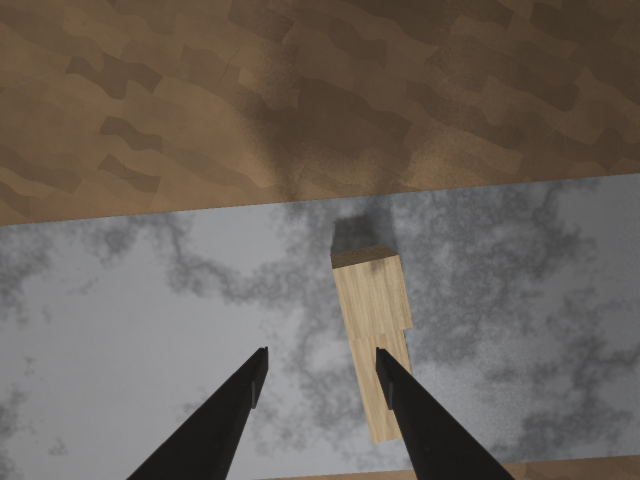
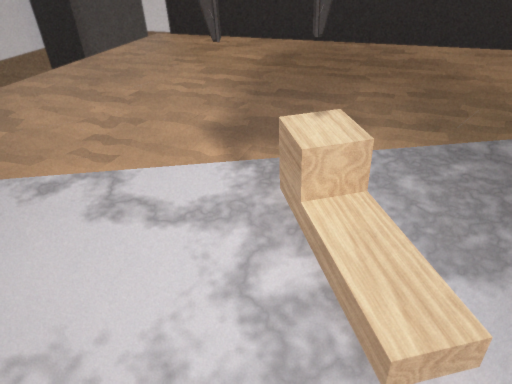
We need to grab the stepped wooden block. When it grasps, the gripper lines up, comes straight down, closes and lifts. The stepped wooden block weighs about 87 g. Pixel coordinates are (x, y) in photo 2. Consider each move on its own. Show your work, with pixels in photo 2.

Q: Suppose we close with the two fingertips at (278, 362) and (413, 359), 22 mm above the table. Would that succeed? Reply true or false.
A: Way in: clear.
Between the pads: nothing. They close 4 mm short of it.
Answer: false

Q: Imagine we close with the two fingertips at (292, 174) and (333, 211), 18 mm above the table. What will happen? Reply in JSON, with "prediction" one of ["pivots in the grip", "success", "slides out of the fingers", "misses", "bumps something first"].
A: Way in: a finger hits the stepped wooden block at (285, 127).
Answer: {"prediction": "bumps something first"}
